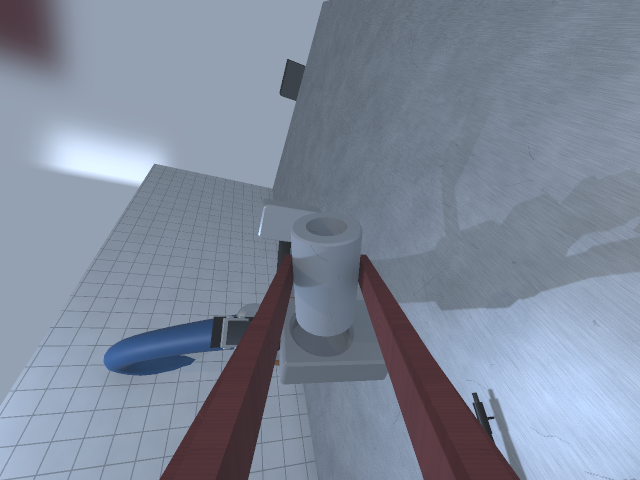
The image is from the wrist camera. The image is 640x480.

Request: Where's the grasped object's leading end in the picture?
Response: (325, 312)
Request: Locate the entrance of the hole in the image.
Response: (322, 327)
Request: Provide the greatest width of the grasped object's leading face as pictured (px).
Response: 59
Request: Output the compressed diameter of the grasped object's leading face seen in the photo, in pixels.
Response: 43
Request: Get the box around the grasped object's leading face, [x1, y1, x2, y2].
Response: [295, 292, 354, 336]
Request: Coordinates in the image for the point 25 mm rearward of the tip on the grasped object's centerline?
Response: (325, 275)
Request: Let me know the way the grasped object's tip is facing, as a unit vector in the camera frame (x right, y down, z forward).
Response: [0.00, 0.86, 0.50]
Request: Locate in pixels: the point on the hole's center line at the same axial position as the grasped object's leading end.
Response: (325, 312)
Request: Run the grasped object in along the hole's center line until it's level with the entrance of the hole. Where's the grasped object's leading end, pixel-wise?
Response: (321, 327)
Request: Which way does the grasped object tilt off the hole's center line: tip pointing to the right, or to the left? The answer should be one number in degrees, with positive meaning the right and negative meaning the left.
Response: +10
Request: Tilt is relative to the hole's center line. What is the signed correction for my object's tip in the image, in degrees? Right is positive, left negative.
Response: -10°
